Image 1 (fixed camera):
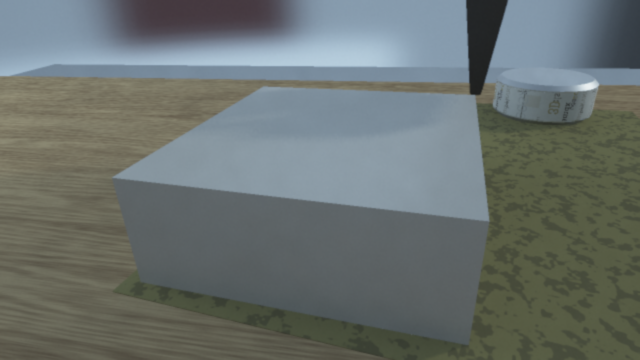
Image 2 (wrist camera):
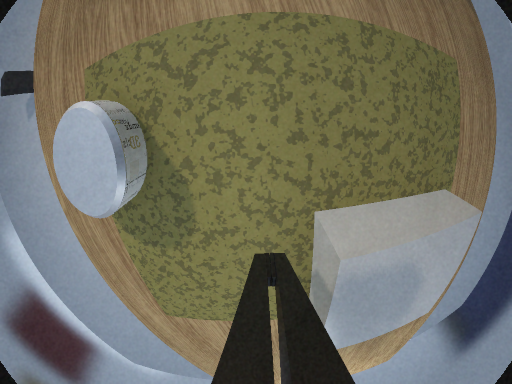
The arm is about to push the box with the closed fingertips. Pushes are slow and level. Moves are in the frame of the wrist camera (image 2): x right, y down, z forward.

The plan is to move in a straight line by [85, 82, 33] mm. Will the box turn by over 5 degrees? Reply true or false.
true
